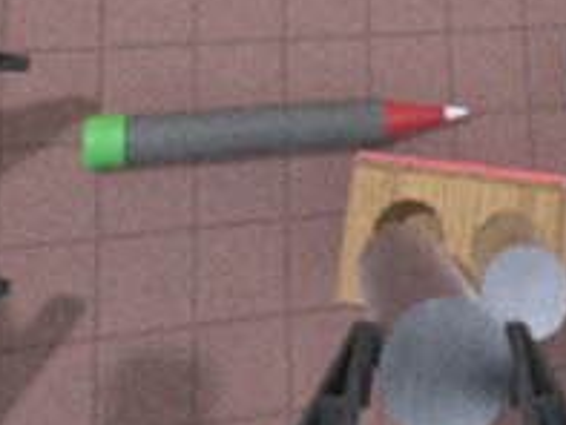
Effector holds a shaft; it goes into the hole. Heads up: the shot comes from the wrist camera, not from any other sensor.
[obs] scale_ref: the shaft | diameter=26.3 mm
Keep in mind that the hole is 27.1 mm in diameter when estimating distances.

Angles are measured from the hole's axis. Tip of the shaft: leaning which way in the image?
Left

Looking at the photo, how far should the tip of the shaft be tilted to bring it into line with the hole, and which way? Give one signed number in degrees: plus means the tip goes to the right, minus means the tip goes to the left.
8°

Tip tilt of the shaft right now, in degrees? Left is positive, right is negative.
+8°
